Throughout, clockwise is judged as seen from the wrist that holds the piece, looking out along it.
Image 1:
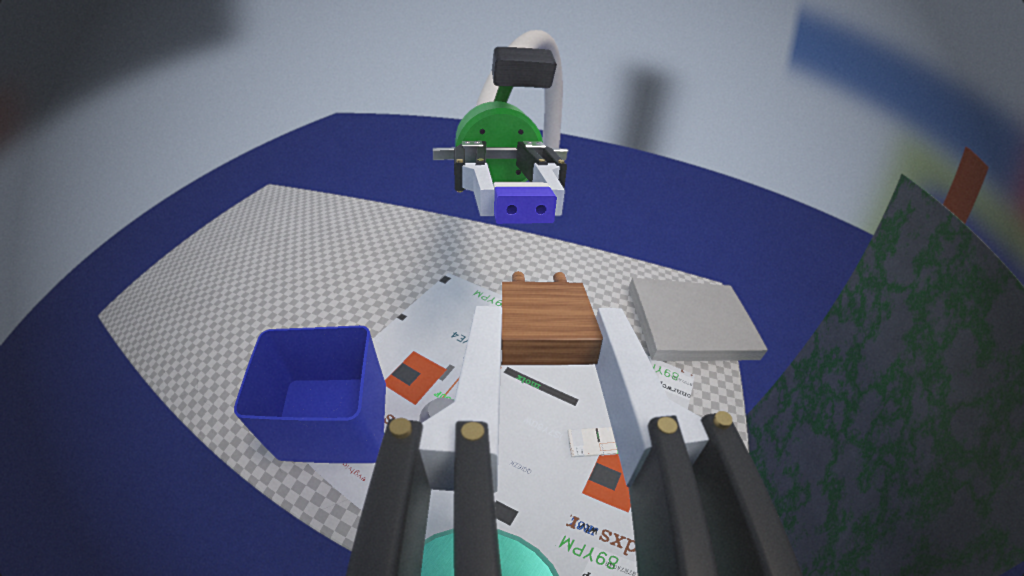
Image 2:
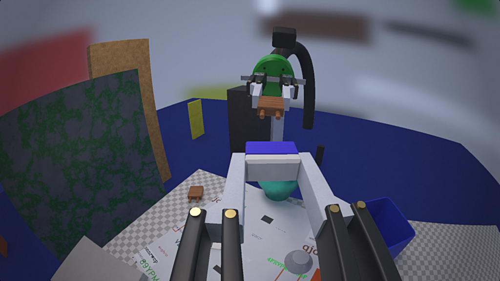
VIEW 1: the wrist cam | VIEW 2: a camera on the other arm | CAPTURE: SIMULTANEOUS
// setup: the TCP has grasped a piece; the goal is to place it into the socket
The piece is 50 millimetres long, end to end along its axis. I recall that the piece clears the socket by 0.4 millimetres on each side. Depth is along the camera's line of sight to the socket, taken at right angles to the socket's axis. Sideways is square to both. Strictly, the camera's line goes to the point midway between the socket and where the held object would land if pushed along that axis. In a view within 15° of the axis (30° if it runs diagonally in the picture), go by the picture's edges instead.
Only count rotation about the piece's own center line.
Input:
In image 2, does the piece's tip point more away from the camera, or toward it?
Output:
toward

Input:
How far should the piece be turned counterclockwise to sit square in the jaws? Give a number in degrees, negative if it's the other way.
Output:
0
